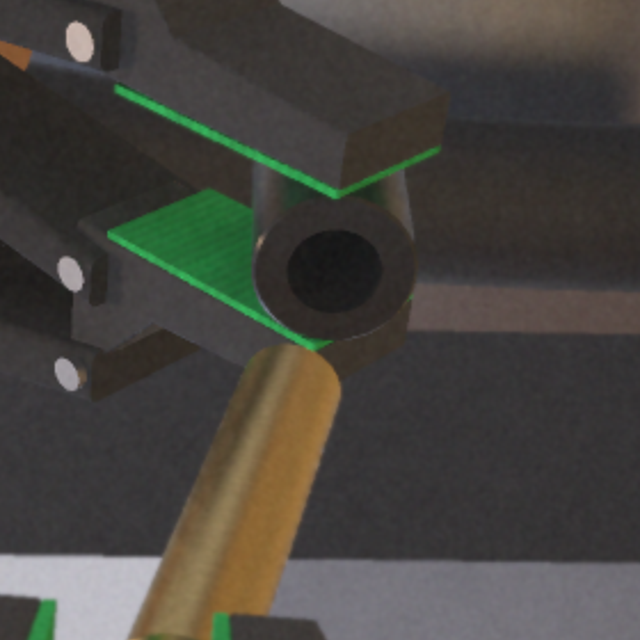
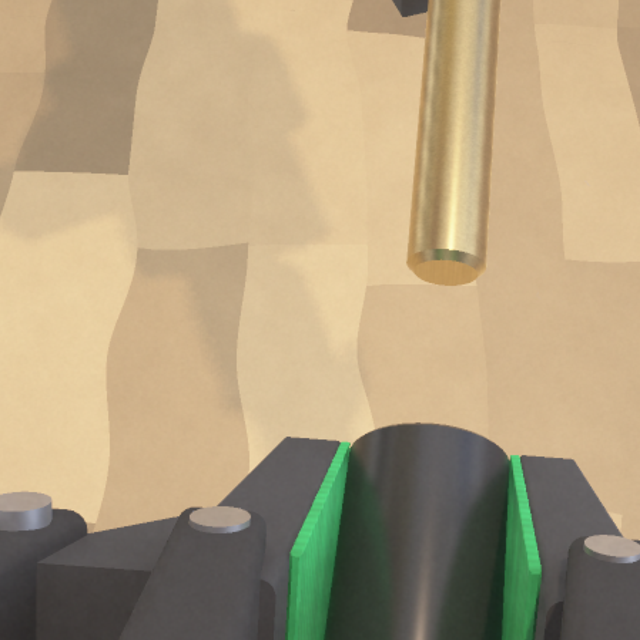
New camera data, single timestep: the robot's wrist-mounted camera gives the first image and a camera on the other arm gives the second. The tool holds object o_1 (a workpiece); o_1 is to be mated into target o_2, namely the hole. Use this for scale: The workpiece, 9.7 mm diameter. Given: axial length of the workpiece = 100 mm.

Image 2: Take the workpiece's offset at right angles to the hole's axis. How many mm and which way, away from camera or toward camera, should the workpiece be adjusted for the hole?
4.9 mm away from the camera.
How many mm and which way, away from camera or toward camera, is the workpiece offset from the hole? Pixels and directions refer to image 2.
4.9 mm toward the camera.
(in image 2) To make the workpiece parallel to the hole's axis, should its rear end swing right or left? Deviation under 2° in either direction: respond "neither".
neither
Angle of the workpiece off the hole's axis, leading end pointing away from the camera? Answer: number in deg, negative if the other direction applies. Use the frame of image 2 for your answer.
12.2
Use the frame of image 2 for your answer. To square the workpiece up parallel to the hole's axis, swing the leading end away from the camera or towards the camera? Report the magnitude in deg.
Towards, 12.2°
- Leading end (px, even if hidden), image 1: [292, 382]
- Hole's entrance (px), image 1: [334, 272]
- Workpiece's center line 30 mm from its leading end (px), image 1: [221, 570]
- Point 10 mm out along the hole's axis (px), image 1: [337, 320]
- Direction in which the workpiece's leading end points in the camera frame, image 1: [0.23, -0.54, 0.81]
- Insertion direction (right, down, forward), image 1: [0.02, -0.58, 0.81]
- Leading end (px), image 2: [445, 273]
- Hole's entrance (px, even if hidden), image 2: [430, 457]
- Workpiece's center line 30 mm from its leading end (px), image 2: [460, 62]
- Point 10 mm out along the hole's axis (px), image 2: [436, 381]
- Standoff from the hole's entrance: 22.4 mm
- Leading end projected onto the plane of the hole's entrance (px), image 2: [430, 439]
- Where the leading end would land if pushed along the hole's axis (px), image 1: [290, 267]
